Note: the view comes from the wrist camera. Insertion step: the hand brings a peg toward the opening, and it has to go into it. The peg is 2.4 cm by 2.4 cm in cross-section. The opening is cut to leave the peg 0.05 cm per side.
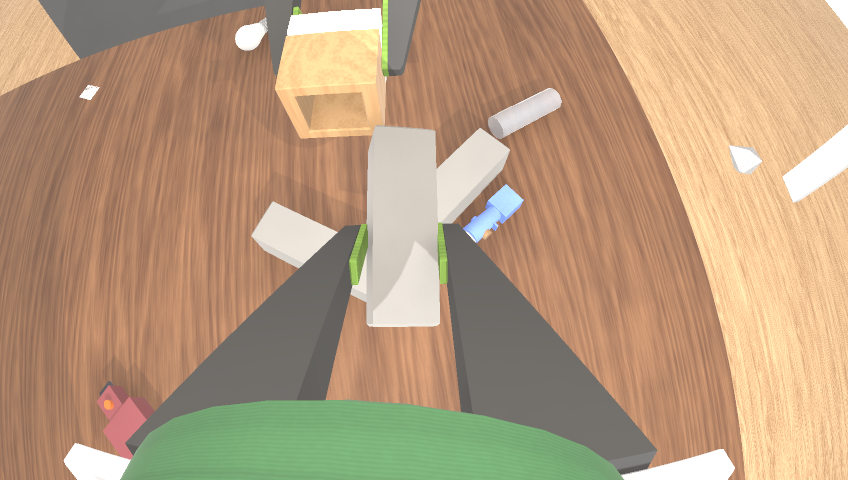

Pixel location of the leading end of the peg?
(400, 138)
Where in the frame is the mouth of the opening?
(333, 113)
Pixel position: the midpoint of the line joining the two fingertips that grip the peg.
(401, 233)
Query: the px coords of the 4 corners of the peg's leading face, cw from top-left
(377, 125), (431, 129), (419, 150), (371, 147)
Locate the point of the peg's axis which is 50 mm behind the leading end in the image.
(400, 257)
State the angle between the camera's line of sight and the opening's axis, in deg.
57 degrees
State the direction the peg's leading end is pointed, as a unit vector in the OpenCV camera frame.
[-0.02, -0.98, 0.21]
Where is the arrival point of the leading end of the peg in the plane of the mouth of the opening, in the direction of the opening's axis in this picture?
(400, 134)
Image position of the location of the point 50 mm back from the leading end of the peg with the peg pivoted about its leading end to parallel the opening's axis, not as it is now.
(399, 255)
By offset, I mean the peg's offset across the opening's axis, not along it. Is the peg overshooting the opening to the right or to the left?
right
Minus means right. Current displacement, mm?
-27.3 mm
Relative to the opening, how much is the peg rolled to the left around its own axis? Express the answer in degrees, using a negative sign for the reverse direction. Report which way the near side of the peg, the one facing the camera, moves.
-13
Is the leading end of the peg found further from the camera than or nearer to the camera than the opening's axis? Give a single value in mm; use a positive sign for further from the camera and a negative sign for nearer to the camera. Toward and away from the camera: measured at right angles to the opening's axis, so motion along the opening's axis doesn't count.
14.4
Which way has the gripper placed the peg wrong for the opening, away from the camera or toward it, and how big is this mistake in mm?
Away from the camera, 14.4 mm.
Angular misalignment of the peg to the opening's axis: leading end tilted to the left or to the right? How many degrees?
left, 1 degree
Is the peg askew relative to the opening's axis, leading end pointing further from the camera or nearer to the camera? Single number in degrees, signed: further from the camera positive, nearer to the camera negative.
-5
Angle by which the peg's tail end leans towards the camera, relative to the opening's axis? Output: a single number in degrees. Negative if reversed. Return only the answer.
-5
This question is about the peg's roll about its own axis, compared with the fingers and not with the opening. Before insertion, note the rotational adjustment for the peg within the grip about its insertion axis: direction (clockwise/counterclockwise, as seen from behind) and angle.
Counterclockwise, 13°
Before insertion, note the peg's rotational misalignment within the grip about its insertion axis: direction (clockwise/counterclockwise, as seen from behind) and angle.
Clockwise, 13°
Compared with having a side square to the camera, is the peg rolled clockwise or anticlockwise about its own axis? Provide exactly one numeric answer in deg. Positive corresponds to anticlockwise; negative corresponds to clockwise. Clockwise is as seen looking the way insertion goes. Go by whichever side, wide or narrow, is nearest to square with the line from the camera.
-10
